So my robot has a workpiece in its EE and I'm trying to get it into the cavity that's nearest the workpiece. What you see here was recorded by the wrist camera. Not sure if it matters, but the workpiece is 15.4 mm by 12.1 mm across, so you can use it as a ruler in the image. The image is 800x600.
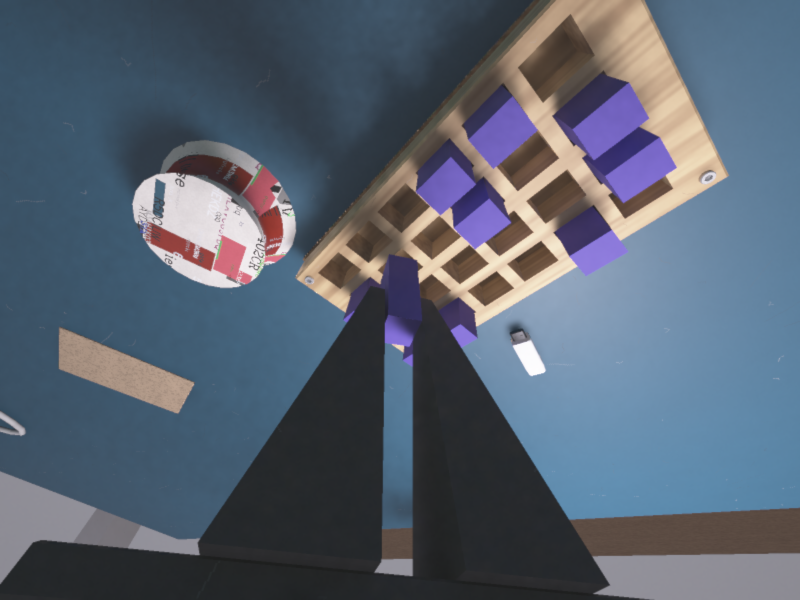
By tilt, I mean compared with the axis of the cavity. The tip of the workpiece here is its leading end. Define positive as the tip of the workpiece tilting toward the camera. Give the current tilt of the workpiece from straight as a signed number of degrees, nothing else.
5
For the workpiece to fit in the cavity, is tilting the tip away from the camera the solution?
Yes
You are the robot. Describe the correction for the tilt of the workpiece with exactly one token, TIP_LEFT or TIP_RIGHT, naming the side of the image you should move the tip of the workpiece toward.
TIP_RIGHT
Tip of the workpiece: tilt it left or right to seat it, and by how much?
Right by 7°
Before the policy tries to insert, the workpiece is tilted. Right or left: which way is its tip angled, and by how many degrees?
Left, 7 degrees
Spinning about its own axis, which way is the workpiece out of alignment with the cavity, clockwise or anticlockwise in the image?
It's out anticlockwise.
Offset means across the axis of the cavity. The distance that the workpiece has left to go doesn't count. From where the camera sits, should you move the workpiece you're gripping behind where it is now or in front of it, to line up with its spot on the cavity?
Behind
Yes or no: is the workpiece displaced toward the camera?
Yes
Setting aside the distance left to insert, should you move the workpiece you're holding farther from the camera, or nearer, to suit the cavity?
Farther
